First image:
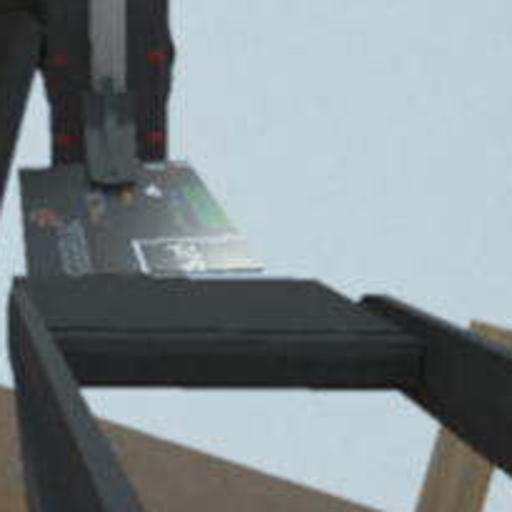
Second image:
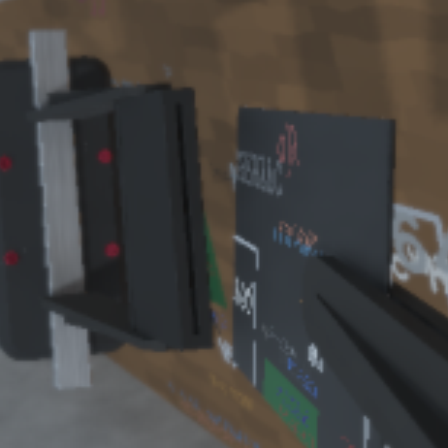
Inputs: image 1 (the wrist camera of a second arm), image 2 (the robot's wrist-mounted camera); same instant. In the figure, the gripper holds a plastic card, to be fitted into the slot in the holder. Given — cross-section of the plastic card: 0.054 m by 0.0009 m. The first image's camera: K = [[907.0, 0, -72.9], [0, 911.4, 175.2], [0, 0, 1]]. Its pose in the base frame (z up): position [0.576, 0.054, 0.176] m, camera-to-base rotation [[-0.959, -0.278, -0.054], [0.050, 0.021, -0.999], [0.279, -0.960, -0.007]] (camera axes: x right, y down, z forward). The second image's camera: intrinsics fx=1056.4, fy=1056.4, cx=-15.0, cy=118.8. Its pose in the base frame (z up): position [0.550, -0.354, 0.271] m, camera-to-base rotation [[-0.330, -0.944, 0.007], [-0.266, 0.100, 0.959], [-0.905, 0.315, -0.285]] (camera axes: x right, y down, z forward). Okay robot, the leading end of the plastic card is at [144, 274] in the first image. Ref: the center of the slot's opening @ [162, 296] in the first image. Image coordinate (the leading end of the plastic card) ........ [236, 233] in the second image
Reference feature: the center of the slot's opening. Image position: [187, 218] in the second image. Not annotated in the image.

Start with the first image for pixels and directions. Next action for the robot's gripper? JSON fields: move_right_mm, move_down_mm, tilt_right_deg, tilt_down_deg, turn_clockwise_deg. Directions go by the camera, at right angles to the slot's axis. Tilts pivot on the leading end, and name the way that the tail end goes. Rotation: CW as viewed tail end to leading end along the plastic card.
{"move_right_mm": -2.6, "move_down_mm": -1.7, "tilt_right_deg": -5, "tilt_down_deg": 10, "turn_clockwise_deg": -5}
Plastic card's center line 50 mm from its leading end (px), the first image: [116, 202]
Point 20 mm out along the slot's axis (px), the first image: [138, 272]
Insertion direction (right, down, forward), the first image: [0.02, 0.14, -0.99]
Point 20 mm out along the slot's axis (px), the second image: [219, 221]
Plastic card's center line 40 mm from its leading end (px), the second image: [289, 266]
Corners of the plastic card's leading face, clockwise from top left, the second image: [237, 113], [241, 113], [236, 353], [231, 353]
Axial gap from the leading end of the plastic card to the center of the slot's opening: 24.8 mm
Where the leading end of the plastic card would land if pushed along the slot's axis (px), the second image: [195, 229]
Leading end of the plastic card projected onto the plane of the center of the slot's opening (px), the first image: [175, 304]

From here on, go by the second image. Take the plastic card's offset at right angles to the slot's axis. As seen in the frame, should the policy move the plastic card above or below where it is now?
Above

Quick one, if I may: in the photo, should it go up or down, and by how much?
Up, 2.3 mm

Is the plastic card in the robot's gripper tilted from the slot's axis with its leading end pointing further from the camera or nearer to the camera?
Further

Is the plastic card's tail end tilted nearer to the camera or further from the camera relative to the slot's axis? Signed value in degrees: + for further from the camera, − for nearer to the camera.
-9
